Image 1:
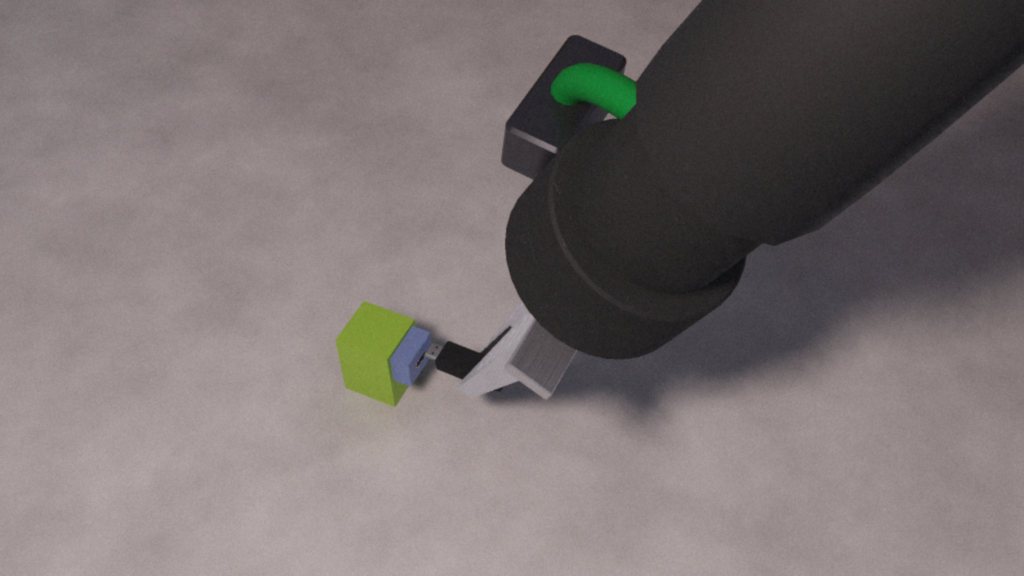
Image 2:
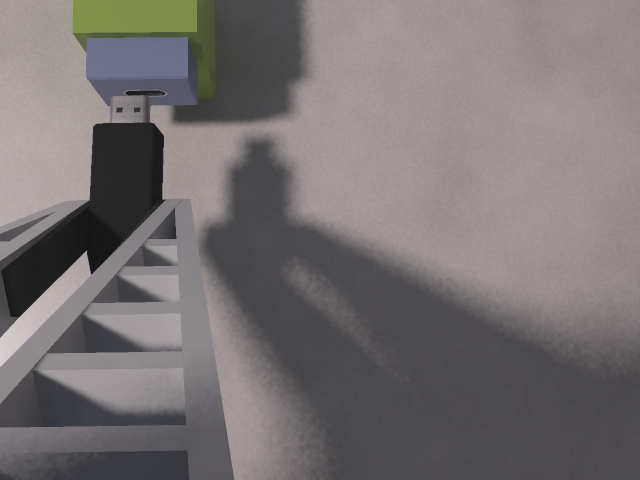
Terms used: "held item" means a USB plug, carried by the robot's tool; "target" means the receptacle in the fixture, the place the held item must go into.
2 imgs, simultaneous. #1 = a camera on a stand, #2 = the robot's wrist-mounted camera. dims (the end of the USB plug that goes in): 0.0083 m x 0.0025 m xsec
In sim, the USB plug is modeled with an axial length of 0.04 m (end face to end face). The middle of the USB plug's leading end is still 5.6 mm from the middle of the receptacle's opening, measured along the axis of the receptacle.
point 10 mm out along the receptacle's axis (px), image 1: (439, 366)
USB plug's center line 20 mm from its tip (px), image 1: (466, 364)
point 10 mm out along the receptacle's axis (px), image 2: (145, 134)
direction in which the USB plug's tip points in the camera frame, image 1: [-0.89, -0.33, 0.32]
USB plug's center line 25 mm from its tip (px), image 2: (126, 213)

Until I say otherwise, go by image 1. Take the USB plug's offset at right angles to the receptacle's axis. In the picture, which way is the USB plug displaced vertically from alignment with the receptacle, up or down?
Up
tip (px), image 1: (428, 349)

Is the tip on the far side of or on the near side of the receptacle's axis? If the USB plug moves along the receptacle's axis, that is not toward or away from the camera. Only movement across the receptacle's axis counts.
near side

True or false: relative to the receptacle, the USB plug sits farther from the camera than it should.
False

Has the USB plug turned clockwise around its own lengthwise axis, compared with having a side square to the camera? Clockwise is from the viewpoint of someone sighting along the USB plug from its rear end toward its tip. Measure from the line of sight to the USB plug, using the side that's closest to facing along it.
yes

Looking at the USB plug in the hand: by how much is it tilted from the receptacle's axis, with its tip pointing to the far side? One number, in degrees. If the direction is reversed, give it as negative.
+0.7
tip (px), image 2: (130, 97)
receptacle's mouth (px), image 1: (420, 359)
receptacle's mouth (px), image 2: (145, 93)
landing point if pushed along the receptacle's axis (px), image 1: (418, 345)
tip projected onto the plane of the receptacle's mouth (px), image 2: (131, 72)

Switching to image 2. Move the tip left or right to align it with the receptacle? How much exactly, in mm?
right, 3 mm

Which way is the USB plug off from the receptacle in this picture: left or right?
left
